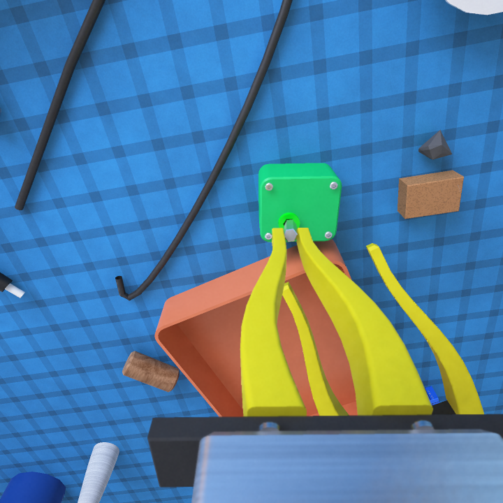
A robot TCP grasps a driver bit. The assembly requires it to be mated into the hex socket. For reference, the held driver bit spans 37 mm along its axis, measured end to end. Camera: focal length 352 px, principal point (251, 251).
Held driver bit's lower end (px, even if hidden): (290, 224)
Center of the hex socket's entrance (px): (289, 224)
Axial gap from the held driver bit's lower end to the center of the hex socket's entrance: 5 mm
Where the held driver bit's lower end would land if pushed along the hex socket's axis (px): (289, 221)
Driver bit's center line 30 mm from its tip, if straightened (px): (296, 248)
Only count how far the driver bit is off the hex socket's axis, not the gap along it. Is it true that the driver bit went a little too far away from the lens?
No
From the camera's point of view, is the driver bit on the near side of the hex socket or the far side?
The near side.
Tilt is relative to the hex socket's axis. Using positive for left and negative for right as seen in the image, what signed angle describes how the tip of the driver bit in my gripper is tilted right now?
-2°
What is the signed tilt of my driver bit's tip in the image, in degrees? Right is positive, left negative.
2°
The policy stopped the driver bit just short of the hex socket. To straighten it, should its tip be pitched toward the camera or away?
Its tip should be pitched toward the camera.
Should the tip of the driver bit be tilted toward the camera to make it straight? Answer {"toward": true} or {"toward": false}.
{"toward": true}
